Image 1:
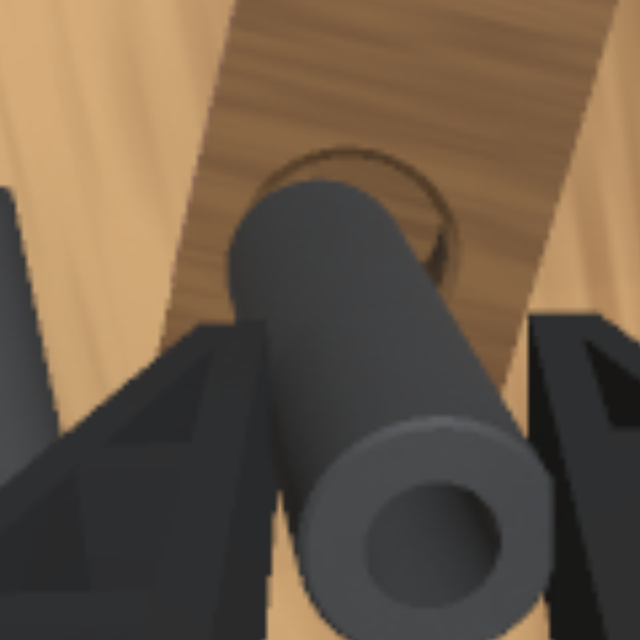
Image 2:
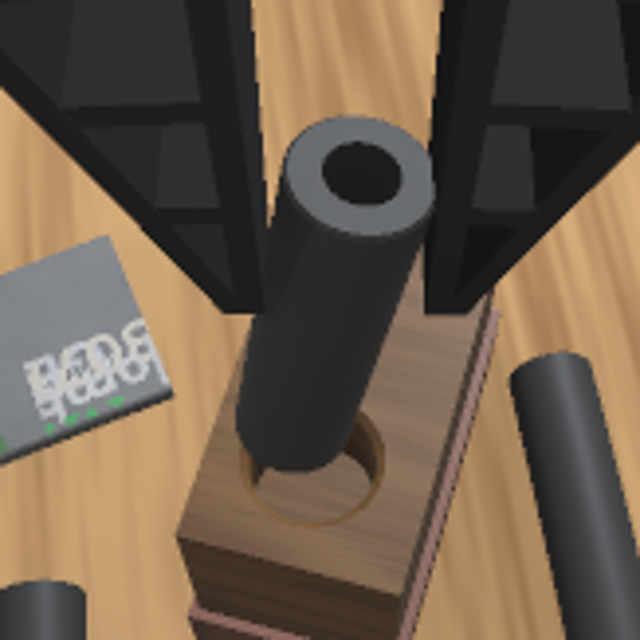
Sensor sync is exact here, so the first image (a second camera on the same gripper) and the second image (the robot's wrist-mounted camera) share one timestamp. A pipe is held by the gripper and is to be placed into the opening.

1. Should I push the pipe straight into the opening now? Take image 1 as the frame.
No. Tilt the pipe's back end 8.8° to the left, pivoting on its tip. Move the pipe 3 mm to the right and 2 mm away from the viewer. Then slide it straight in.
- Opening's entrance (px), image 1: [347, 257]
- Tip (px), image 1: [316, 267]
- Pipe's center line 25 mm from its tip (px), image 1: [353, 357]
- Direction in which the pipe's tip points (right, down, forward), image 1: [-0.20, -0.42, 0.88]
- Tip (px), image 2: [292, 420]
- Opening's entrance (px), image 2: [312, 459]
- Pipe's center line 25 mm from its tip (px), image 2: [316, 336]
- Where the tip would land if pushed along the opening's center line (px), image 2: [295, 447]
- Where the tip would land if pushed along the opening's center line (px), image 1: [320, 238]
